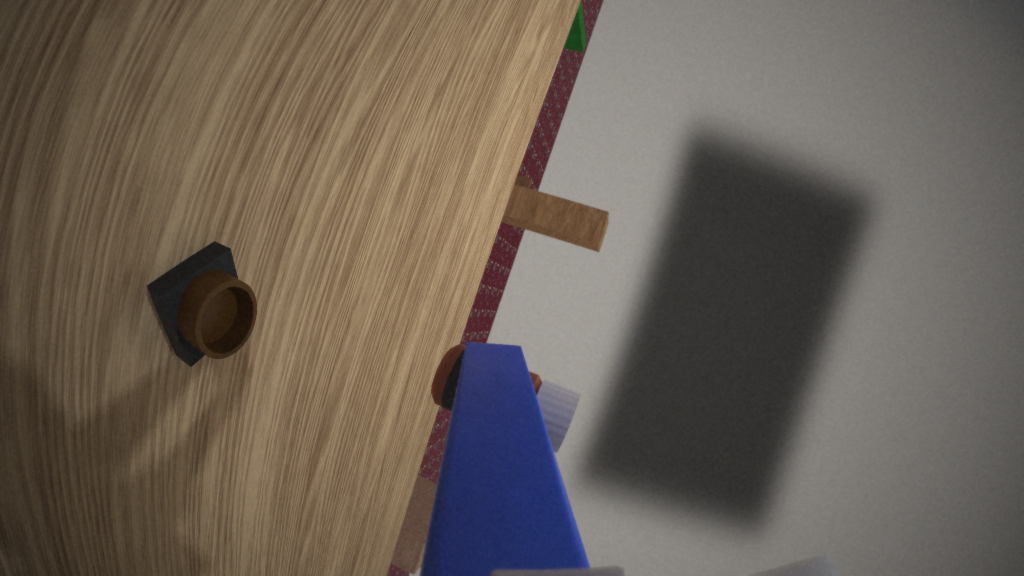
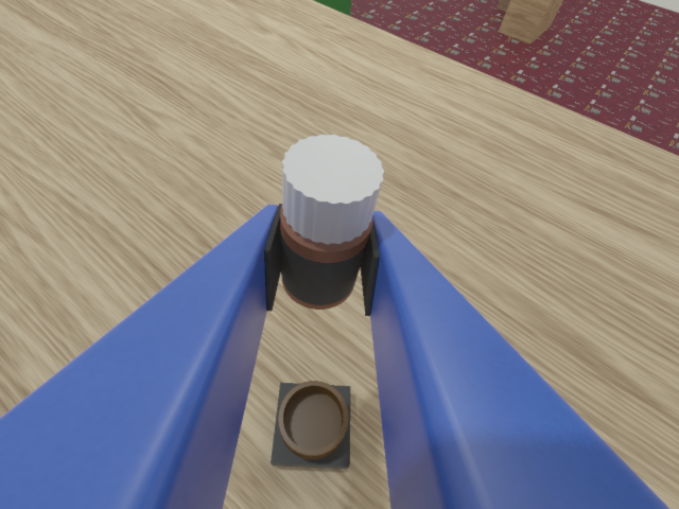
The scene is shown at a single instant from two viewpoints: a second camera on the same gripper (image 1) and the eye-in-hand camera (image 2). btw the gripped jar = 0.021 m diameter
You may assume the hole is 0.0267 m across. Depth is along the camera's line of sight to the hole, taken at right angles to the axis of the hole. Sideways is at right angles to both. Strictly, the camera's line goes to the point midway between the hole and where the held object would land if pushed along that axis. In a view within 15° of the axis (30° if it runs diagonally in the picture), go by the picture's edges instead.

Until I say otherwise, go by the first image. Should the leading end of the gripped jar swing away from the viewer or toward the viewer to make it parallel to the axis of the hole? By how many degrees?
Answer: 3° away
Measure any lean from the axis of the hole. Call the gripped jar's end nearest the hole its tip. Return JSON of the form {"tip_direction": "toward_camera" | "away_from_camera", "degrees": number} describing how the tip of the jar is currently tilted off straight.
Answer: {"tip_direction": "toward_camera", "degrees": 3}
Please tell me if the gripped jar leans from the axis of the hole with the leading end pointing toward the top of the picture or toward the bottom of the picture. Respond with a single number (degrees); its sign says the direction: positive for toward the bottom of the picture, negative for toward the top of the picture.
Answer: -1
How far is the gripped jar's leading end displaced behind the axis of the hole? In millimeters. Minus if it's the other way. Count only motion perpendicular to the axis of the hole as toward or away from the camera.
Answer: 11
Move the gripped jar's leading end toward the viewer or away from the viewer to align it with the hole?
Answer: toward
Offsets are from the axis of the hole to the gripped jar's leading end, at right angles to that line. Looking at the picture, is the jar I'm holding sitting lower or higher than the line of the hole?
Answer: higher
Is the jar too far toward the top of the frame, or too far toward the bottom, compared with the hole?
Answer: Too far toward the top
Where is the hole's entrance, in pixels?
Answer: [228, 320]
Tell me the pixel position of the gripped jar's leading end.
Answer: [443, 371]
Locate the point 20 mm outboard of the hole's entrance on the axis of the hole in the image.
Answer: [262, 341]
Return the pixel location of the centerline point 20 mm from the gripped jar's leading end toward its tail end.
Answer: [501, 396]
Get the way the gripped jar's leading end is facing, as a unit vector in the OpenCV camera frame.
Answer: [-0.92, -0.34, 0.18]
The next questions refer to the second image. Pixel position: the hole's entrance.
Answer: [313, 416]
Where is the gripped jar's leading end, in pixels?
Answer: [318, 280]
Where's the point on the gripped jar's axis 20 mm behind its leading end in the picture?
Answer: [324, 237]
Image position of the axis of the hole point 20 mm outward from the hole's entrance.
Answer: [314, 405]
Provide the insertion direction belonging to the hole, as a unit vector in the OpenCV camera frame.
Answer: [-0.07, 0.57, 0.82]
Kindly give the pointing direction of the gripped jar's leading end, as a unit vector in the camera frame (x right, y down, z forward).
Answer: [-0.12, 0.57, 0.81]
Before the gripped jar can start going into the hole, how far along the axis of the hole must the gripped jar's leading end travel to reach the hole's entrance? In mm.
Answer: 82 mm
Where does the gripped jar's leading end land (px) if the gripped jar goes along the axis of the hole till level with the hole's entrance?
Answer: [314, 370]
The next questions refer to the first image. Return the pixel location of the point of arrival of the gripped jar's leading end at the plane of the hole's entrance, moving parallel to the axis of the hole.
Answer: [264, 290]
